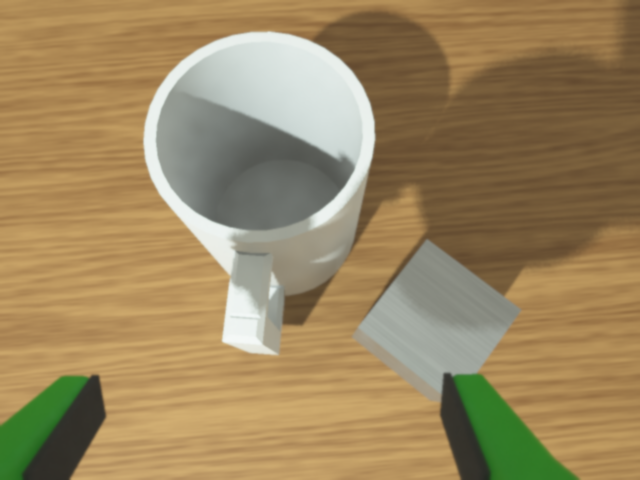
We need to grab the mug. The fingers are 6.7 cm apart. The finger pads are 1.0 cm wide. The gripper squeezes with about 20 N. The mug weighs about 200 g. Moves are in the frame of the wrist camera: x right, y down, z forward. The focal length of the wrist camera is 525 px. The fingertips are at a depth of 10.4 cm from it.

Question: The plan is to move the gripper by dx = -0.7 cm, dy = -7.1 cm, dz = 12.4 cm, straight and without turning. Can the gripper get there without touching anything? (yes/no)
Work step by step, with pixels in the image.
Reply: Path of the gripper's tip: (272, 394) to (281, 146)
Height above the table: 13.3 cm to 3.2 cm
After 7.6 cm, a finger hits the mug at (172, 204).
Answer: no
